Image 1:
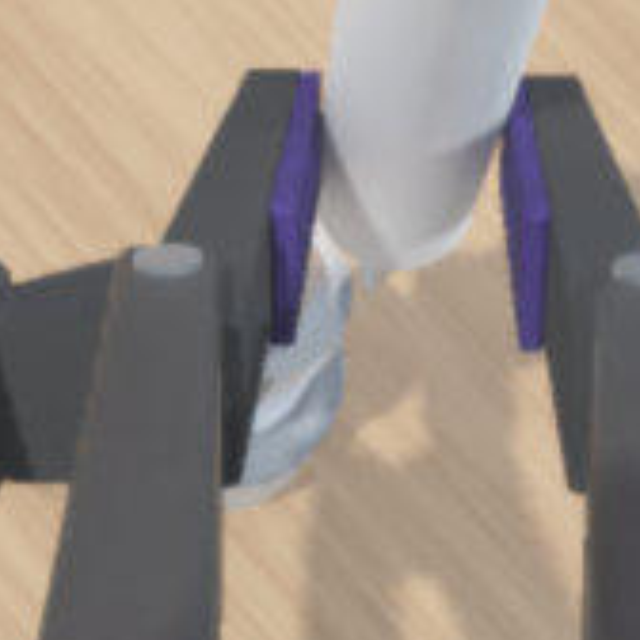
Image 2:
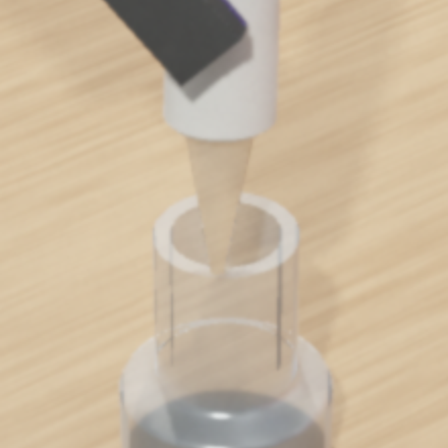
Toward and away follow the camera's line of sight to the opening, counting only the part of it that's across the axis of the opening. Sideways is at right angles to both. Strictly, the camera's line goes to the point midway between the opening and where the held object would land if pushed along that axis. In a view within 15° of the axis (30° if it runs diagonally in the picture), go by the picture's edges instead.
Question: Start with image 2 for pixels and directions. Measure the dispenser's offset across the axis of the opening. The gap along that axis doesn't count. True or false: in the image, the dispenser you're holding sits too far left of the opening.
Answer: True

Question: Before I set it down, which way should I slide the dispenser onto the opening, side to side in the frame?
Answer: Right

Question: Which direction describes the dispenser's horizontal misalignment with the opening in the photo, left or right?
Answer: Left

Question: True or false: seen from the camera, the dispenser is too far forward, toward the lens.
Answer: True

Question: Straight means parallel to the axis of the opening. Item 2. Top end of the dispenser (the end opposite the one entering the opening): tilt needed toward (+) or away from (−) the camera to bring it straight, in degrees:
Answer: 8°
